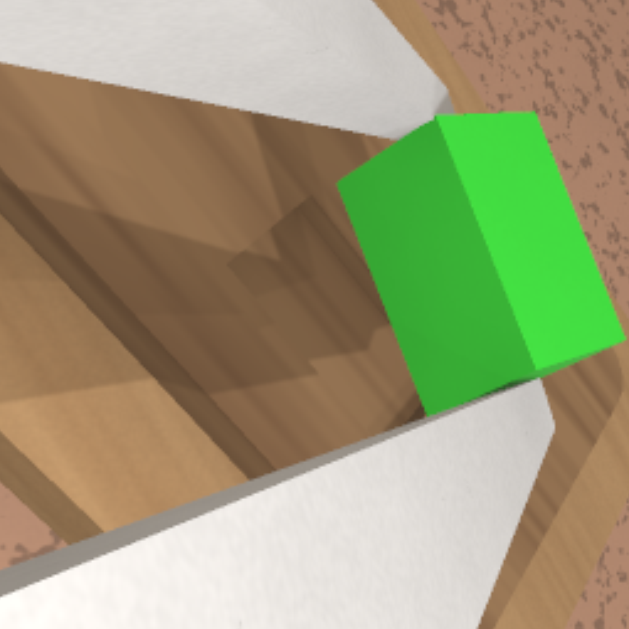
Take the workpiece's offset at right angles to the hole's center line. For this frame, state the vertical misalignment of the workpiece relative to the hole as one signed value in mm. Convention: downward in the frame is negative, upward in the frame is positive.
+0.8 mm
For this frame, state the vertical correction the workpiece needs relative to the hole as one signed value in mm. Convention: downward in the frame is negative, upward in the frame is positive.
-0.8 mm
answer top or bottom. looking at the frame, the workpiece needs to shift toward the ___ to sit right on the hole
bottom
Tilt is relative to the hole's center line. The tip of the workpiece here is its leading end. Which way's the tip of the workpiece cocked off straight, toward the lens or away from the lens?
Away
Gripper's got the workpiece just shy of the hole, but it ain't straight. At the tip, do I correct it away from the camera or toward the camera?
Toward
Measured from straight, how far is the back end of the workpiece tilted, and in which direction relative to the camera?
6°, toward the camera
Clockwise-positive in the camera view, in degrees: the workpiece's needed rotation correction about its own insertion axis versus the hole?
-27°
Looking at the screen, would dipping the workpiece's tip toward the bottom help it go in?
No
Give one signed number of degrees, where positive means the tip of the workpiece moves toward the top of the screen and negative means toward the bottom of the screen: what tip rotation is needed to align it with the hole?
6
